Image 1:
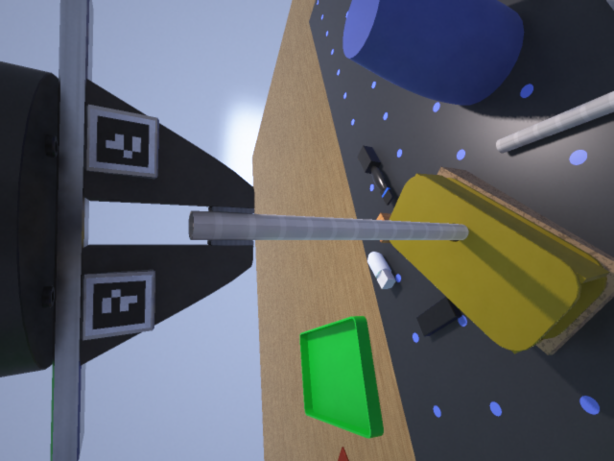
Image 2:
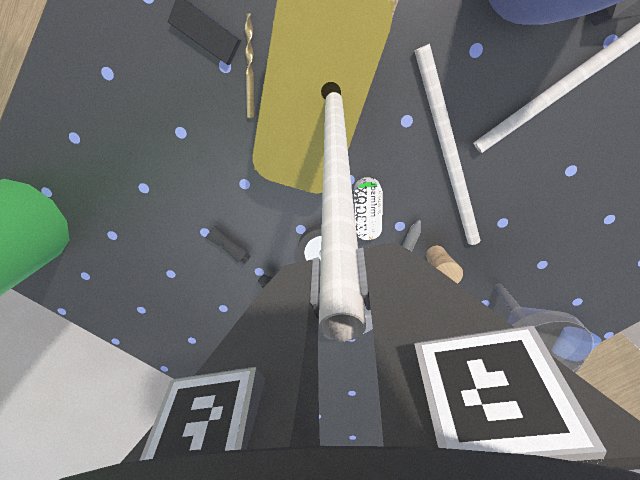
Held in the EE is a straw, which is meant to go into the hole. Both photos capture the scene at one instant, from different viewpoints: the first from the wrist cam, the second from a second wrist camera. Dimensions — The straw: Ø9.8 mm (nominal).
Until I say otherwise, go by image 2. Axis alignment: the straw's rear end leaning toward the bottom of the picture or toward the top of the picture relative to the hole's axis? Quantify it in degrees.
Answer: 1° down

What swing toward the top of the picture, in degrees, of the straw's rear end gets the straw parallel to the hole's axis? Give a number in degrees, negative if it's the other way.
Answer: 1

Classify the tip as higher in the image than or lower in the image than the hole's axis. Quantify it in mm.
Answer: 4.5 mm lower

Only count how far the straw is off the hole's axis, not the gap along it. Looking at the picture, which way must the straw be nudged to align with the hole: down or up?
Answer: Up
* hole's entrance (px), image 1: [453, 232]
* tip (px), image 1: [460, 232]
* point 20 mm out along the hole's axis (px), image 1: [432, 234]
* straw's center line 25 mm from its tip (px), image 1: [434, 231]
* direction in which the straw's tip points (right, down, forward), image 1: [0.85, 0.02, 0.52]
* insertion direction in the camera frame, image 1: [0.87, -0.04, 0.49]
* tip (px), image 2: [333, 101]
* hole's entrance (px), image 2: [330, 92]
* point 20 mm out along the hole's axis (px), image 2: [328, 102]
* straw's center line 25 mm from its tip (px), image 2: [334, 116]
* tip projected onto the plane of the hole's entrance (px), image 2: [333, 101]
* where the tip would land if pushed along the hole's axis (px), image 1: [461, 232]
